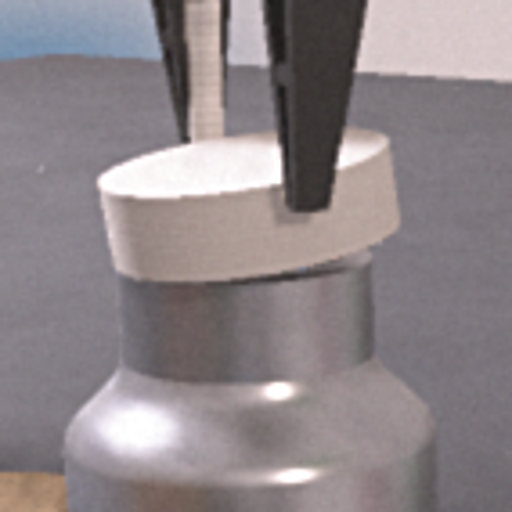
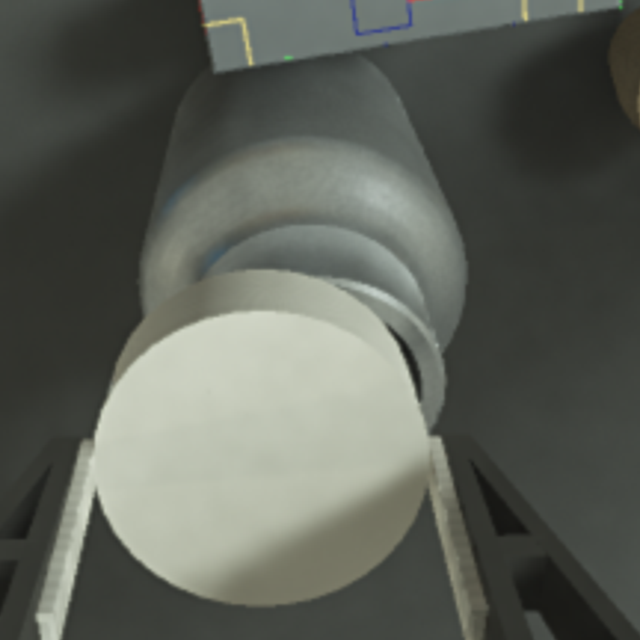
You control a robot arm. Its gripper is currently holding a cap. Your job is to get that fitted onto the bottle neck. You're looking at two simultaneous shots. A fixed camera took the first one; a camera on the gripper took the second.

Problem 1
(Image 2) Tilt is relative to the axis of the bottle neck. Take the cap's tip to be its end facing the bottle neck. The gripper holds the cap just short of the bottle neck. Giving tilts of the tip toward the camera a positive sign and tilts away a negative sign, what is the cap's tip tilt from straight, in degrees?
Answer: -7°
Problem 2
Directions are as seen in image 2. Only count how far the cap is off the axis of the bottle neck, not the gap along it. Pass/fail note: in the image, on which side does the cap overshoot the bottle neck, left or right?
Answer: Left
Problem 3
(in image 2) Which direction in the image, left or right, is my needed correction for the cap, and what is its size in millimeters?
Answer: Right, 7.5 mm
